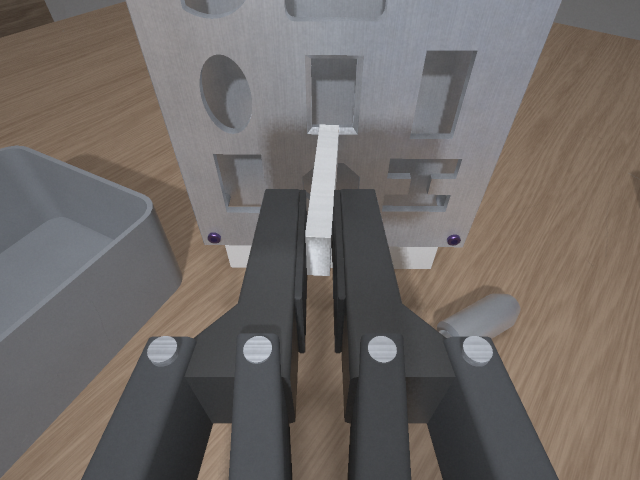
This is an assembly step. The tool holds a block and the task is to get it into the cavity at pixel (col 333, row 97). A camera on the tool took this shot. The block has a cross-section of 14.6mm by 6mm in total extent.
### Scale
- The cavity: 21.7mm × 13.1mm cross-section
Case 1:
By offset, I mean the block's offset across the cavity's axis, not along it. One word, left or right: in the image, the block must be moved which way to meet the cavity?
right
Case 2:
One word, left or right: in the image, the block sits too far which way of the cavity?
left
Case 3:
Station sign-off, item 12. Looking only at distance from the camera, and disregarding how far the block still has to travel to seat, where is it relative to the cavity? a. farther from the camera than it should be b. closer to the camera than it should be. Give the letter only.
a
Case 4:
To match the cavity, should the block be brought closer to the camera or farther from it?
Closer
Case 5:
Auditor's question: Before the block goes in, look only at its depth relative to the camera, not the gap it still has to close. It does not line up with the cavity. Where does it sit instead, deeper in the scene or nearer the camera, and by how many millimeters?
Deeper in the scene, 15 mm
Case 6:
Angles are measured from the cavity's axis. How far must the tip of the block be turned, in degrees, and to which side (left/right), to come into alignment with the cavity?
3 degrees, left
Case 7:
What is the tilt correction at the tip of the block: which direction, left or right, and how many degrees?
Left, 3°
